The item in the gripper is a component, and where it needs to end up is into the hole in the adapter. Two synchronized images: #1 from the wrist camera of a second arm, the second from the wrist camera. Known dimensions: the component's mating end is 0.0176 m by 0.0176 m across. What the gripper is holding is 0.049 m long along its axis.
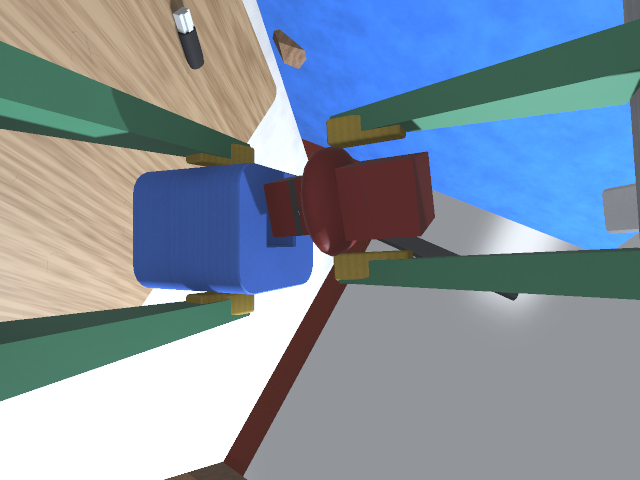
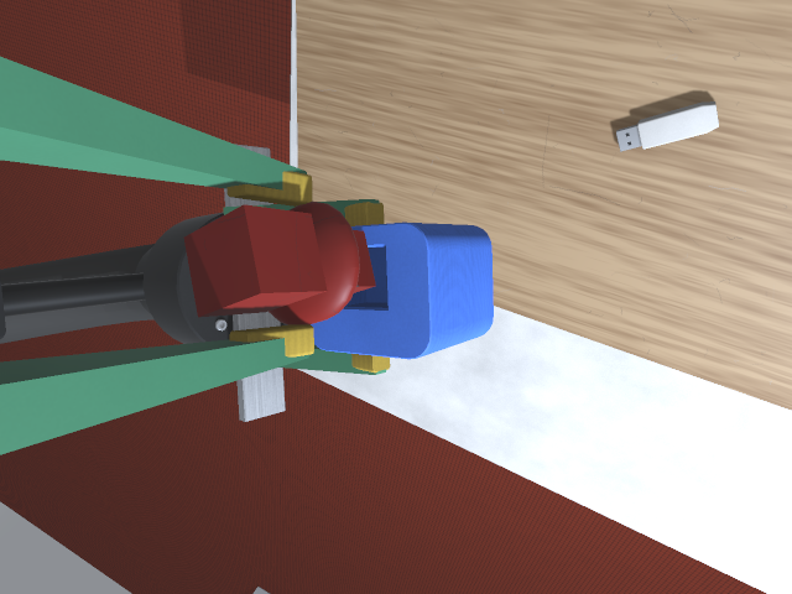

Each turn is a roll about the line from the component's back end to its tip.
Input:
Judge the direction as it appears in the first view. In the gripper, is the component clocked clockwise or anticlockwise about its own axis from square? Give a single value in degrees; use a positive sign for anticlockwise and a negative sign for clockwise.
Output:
14.9
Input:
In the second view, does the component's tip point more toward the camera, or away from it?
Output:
Away
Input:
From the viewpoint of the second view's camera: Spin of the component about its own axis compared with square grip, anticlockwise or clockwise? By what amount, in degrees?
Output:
14.9 degrees anticlockwise
